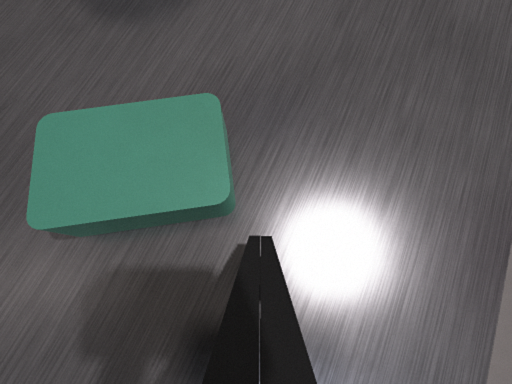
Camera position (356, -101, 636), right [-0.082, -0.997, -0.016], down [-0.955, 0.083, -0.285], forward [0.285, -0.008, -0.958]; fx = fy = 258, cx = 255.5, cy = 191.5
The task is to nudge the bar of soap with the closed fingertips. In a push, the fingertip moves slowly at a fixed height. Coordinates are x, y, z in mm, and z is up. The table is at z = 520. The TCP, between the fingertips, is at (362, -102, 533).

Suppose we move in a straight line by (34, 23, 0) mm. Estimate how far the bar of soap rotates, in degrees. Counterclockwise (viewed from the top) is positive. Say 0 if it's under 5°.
15

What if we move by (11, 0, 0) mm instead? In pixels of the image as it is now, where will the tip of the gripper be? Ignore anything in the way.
(257, 222)

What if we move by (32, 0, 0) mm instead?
(253, 174)
